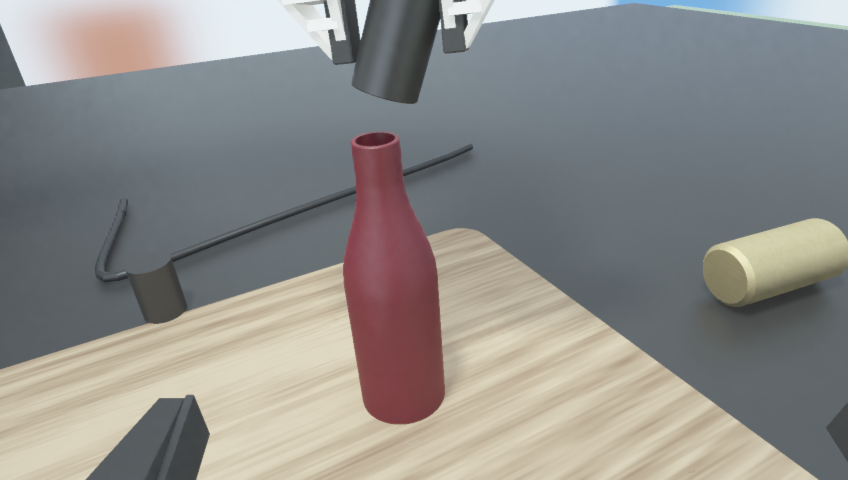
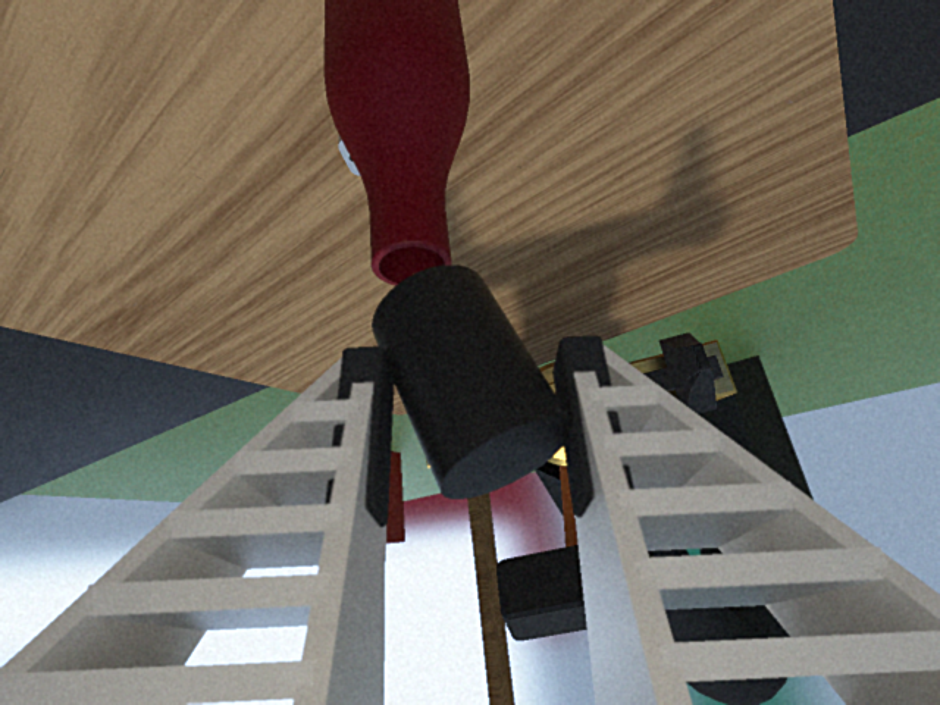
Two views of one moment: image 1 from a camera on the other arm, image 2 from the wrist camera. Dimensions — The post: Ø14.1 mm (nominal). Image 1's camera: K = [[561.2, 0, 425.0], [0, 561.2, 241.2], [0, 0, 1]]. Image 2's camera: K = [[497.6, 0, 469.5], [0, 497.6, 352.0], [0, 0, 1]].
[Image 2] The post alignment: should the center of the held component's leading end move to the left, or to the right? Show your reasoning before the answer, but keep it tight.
Leading end at (430, 310), post at (412, 266)
Gap along the axis ≈ 11.8 mm
Pushed straight on, it lands at (425, 248)
Its miss has a component of 14.4 px to the right
Scale that way ≈ 5.88 px/mm
Offset = 14.4 / 5.88 = 2.4 mm
=> left
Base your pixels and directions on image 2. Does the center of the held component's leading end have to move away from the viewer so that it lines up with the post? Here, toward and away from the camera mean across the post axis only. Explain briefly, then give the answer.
Image 2: leading end at (430, 310), post at (412, 266)
Image 1: leading end at (384, 93), post at (375, 139)
Let g be the gap along the axis, d the offset away from image 2's camera, and s the offset to the right in image 2
s ≈ 2.5 mm
In image 2 it looks 6.9 mm out along the axis: 0.83 g + 0.56 d - 0.01 s = 6.9
In image 1 it looks 12.4 mm out along the axis: 0.95 g - 0.3 d - 0.11 s = 12.4
Solving: g = 11.7 mm, d = -5.0 mm
=> yes
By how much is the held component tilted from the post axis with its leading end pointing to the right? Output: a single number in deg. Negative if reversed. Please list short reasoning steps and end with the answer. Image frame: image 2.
Leading end at (430, 310)
20 mm back along its center line: (485, 414)
If it were straight, that would be at (441, 434)
The difference has a component of 43.9 px to the right
At about 7.22 px/mm, that's 43.9 / 7.22 = 6.1 mm
Its rear end leans asin(6.1 / 20) = 18° that way, so its leading end points to the left
=> -18
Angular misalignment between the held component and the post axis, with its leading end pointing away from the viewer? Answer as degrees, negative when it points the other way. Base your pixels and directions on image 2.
11
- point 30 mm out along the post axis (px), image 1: (362, 27)
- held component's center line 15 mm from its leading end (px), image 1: (398, 38)
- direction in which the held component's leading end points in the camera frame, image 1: [-0.28, 0.88, 0.38]
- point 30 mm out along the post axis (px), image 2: (424, 433)
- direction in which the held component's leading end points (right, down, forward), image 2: [-0.41, -0.75, 0.52]
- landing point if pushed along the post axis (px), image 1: (388, 133)
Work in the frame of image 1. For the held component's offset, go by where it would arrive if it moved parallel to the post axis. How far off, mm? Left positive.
-4.0 mm
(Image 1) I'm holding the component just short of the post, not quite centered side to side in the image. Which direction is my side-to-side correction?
Leftward.
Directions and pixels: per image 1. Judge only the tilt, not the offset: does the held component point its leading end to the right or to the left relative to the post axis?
left
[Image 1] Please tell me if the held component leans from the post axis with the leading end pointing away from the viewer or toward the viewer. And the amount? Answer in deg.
4 deg toward
